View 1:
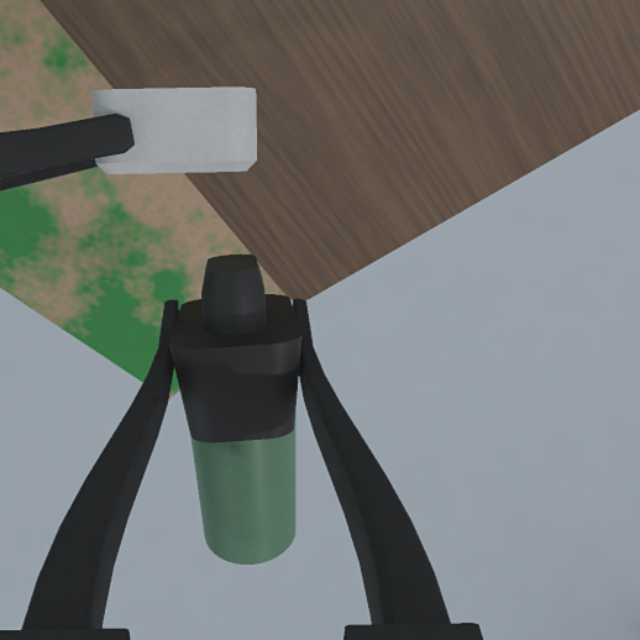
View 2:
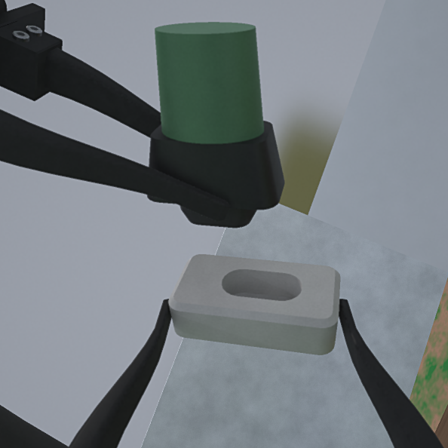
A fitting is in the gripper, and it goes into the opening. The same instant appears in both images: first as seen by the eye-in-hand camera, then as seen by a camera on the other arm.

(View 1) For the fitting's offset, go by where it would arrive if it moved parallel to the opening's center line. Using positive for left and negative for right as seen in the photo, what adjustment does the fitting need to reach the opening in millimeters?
+10.0 mm
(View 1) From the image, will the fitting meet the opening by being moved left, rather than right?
Yes
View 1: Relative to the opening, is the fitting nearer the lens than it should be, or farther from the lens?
Nearer
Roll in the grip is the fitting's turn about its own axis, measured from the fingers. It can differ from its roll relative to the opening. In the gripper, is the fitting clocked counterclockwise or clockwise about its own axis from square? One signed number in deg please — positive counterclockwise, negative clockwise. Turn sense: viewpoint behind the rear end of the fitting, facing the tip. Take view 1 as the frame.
0
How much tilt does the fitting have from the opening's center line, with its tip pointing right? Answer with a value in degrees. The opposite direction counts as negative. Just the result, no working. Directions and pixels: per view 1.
-3
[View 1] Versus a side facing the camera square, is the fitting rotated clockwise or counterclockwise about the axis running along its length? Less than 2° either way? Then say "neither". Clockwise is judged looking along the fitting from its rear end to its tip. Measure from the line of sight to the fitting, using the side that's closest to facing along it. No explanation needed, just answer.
neither
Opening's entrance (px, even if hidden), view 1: (185, 168)
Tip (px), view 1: (231, 262)
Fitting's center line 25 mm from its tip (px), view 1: (239, 373)
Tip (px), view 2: (219, 218)
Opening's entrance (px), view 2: (261, 284)
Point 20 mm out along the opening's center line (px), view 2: (260, 240)
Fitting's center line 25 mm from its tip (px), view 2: (214, 153)
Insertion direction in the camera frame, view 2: [0.04, 0.78, 0.62]
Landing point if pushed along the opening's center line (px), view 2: (223, 261)
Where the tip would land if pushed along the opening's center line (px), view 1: (229, 169)
